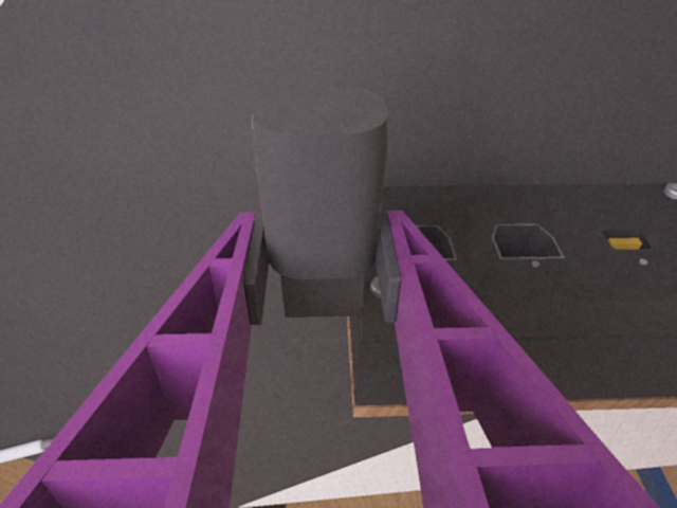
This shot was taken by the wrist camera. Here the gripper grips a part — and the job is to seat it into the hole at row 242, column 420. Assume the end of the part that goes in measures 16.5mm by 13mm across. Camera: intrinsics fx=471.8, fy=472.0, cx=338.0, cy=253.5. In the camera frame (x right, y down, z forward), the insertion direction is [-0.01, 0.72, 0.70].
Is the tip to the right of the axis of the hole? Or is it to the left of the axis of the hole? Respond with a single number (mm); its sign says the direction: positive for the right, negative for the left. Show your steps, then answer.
Tip at (322, 294), hole at (420, 242)
Gap along the axis ≈ 11.6 mm
Pushed straight in, it lands at (323, 325)
Its miss has a component of 87.5 px to the left
Scale that way ≈ 3.78 px/mm
Offset = 87.5 / 3.78 = 23.1 mm
Answer: -23.1

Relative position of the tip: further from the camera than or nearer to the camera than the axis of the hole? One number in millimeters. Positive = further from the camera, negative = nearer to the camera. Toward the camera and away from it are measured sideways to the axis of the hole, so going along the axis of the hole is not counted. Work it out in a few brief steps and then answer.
Tip at (322, 294), hole at (420, 242)
Gap along the axis ≈ 11.6 mm
Pushed straight in, it lands at (323, 325)
Its miss has a component of 92.0 px nearer to the camera
Scale that way ≈ 2.77 px/mm
Offset = 92.0 / 2.77 = 33.2 mm
Answer: -33.2

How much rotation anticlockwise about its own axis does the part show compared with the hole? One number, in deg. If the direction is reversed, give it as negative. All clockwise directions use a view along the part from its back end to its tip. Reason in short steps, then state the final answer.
Across its tip, its midline runs from (286, 295) to (359, 293)
Matched to the hole, that would run from (286, 295) to (359, 293)
So it's rolled about 0°
Answer: 0
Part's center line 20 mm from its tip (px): (321, 229)
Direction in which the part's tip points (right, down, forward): [-0.02, 0.70, 0.71]
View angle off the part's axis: 39 degrees
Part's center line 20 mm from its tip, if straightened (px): (321, 227)
